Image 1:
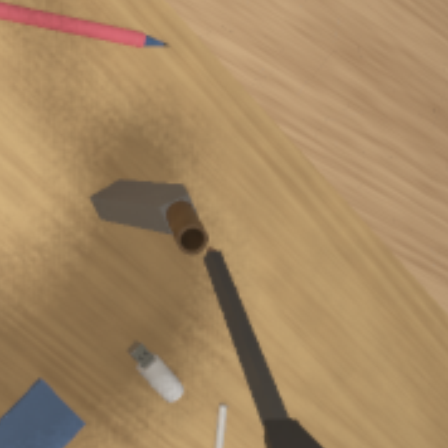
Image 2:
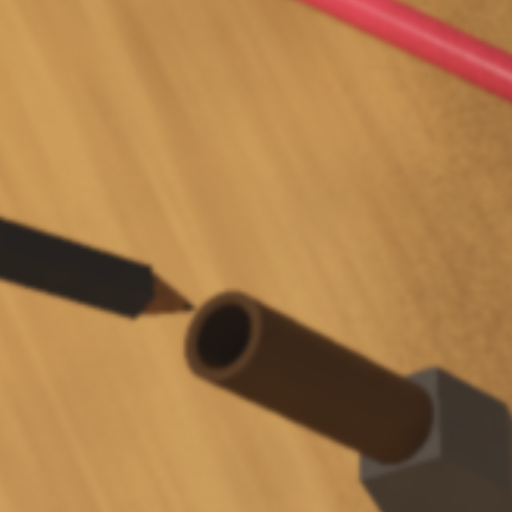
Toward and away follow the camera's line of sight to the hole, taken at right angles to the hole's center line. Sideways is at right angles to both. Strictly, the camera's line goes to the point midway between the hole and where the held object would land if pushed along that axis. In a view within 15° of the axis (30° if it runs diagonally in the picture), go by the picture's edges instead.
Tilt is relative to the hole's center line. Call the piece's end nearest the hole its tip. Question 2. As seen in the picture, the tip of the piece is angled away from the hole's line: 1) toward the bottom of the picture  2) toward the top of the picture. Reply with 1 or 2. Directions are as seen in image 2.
2
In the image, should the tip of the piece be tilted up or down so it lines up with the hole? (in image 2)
down
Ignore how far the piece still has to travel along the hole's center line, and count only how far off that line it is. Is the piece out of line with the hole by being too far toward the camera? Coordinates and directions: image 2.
Yes
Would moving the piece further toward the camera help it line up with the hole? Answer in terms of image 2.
No
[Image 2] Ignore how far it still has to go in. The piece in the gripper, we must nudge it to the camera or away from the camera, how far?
Away from the camera, 4.2 mm.
